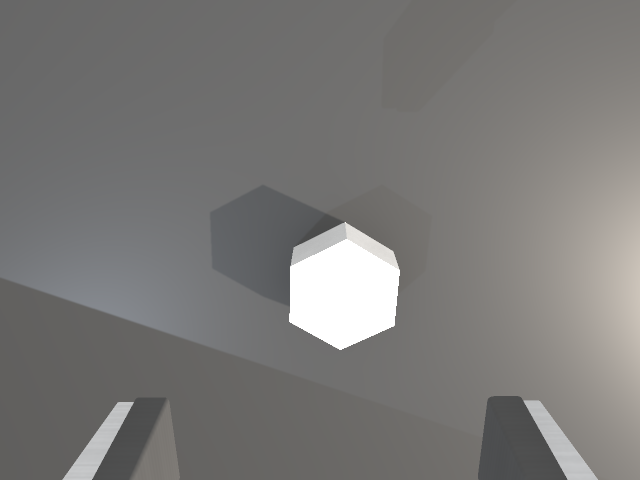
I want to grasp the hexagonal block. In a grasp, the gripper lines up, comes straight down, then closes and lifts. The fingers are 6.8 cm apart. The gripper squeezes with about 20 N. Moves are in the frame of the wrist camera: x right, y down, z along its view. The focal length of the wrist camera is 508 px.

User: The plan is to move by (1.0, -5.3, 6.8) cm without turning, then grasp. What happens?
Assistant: A finger catches its edge, and pushes it aside.

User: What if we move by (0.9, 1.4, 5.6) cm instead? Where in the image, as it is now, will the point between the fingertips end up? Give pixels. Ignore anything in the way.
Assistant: (351, 416)

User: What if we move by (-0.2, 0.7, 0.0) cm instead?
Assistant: (319, 470)

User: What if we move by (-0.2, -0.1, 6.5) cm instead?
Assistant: (320, 363)

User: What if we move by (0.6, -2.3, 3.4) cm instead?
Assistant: (347, 312)

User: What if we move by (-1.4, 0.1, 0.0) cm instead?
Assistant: (262, 444)

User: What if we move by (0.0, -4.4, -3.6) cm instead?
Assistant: (331, 242)

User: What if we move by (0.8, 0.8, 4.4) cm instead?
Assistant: (350, 407)
